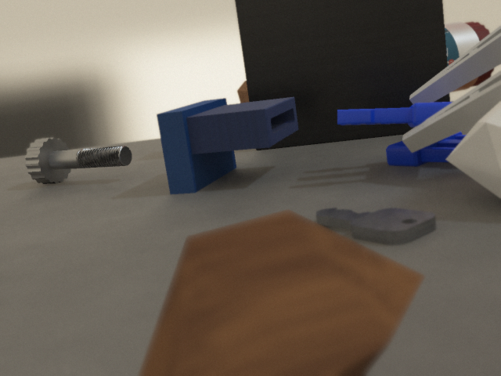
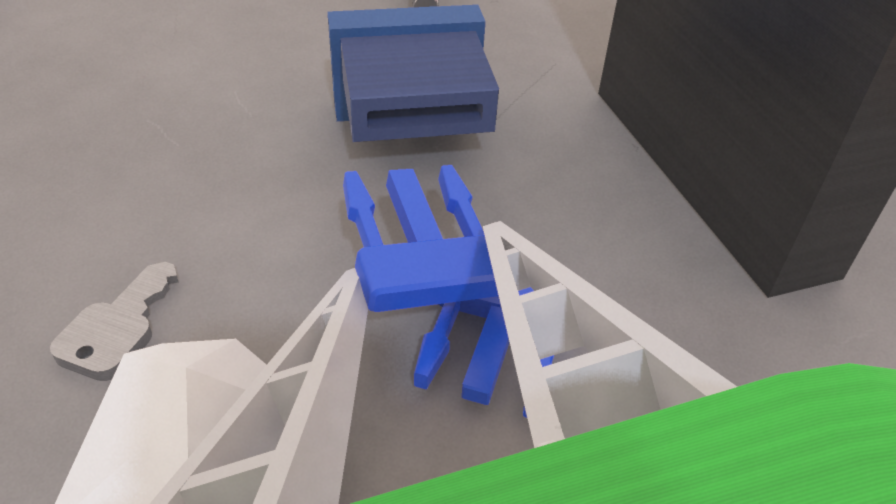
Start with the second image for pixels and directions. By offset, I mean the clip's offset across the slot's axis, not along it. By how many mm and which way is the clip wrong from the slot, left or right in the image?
11.0 mm left

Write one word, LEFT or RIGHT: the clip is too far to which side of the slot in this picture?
LEFT

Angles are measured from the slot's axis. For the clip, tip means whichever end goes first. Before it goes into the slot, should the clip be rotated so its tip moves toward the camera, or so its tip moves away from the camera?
It should be rotated so its tip moves away from the camera.

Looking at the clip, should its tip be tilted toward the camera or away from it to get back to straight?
away

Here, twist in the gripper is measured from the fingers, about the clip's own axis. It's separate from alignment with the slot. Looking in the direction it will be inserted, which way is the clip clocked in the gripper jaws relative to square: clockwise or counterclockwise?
Clockwise

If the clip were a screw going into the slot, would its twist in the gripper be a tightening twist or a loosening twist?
It would be a tightening twist of 27 degrees.

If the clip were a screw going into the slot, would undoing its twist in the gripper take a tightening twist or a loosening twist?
It would take a loosening twist of 27 degrees.

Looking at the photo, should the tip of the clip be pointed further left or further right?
It should be pointed further right.

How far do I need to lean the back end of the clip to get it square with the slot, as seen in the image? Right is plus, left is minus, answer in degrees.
-7°

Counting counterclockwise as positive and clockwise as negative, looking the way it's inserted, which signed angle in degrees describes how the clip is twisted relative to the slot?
-9°

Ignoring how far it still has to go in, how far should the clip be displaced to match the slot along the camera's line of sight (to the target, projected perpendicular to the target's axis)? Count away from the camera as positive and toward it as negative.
+2.2 mm

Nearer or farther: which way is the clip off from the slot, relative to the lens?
Nearer

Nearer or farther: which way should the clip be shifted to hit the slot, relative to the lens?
Farther
